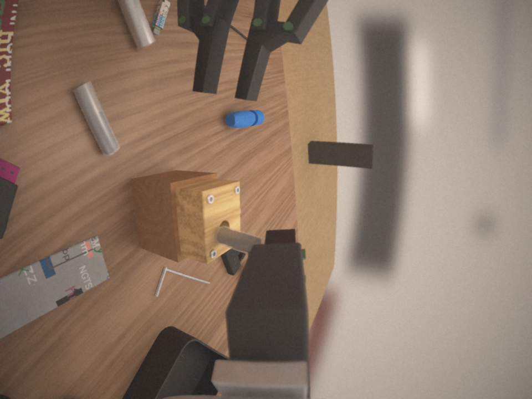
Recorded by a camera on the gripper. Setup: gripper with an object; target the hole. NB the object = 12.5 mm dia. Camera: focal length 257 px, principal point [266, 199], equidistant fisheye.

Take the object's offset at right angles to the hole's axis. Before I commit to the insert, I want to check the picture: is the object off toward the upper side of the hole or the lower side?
It's off toward the lower side in the picture.

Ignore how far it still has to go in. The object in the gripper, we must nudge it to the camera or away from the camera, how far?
Away from the camera, 4.3 mm.

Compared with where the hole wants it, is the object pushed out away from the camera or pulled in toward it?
Pulled in

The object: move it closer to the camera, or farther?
Farther

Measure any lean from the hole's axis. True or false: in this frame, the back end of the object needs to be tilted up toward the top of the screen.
True
